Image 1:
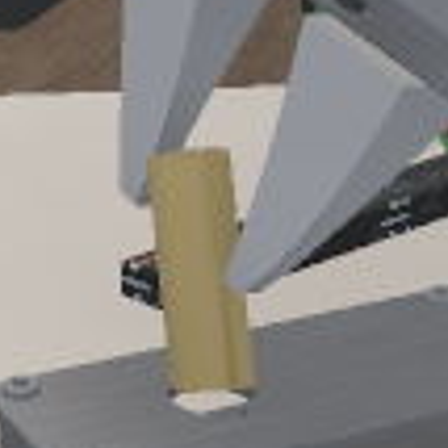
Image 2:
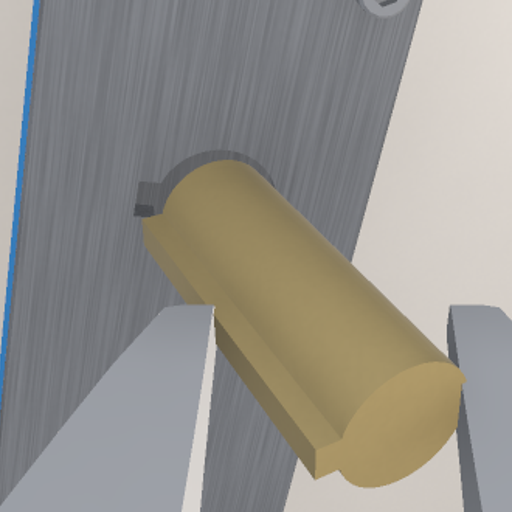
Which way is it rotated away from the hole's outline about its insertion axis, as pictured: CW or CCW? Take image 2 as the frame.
CCW

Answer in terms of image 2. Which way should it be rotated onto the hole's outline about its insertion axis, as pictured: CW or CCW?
CW

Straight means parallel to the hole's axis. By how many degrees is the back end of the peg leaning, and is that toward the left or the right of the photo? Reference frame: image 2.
15°, toward the right.

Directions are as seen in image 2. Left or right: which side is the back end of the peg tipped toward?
Right

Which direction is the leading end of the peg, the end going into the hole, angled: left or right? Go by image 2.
left

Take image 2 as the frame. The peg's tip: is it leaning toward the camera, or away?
toward

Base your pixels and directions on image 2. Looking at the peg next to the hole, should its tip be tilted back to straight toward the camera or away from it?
Its tip should be tilted back away from the camera.

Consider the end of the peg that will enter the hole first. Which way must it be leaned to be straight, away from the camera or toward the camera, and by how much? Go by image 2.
Away from the camera, 8°
